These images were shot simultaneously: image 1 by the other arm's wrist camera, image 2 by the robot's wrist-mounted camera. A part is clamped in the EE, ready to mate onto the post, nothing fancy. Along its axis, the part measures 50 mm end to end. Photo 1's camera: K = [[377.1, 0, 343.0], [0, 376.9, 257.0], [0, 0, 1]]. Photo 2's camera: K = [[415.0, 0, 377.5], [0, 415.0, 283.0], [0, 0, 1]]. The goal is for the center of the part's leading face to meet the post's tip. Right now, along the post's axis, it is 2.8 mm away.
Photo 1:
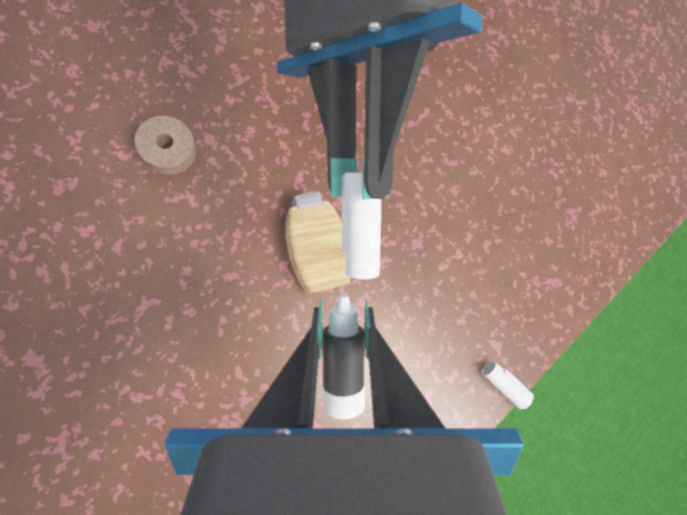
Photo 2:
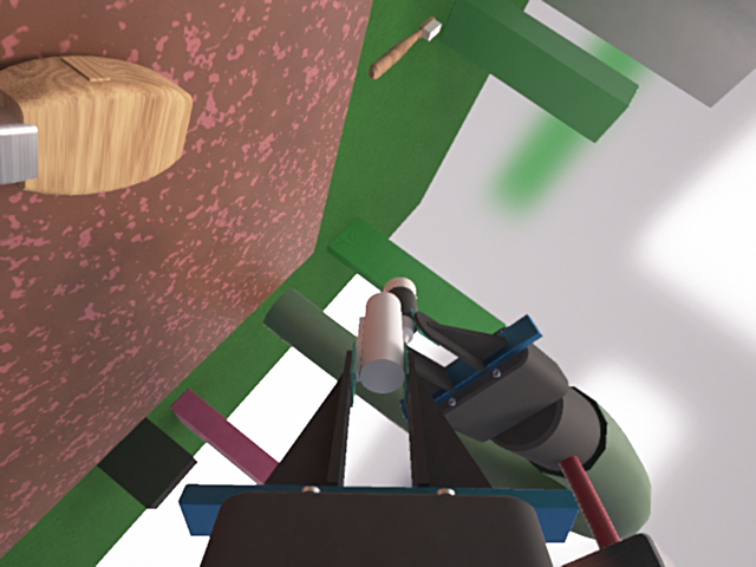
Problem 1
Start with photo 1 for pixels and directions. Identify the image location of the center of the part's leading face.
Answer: (362, 274)

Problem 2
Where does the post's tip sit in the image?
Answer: (343, 296)

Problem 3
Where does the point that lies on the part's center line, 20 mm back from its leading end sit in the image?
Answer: (362, 234)

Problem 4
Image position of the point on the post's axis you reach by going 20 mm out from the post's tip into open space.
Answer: (343, 251)

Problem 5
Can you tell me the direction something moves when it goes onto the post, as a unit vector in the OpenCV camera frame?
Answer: [0.00, 0.97, 0.23]

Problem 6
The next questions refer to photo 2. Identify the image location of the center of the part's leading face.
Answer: (382, 306)

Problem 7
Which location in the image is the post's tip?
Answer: (403, 343)

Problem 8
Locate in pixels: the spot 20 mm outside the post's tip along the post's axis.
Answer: (404, 369)

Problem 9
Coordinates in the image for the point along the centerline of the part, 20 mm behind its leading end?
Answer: (382, 330)

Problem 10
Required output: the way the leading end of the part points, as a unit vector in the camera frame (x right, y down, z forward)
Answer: [0.01, -0.49, 0.87]

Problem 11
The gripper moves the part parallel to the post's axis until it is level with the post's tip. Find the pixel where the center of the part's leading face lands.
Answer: (382, 303)

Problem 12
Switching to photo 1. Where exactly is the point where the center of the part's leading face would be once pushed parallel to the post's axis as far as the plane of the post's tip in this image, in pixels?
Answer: (362, 279)

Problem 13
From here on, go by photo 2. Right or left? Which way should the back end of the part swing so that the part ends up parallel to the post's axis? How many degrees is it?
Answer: 0.0°

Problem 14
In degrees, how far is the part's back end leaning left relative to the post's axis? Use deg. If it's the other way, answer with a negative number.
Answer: 0.0

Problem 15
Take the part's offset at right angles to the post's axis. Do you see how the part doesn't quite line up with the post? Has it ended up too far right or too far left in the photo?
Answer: It's ended up too far left.

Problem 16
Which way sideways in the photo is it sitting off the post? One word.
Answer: left

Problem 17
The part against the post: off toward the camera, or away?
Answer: toward the camera

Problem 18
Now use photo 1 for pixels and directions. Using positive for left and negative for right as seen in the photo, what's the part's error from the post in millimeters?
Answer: -8.6 mm

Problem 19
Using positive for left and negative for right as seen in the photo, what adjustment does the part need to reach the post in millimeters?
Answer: +8.6 mm
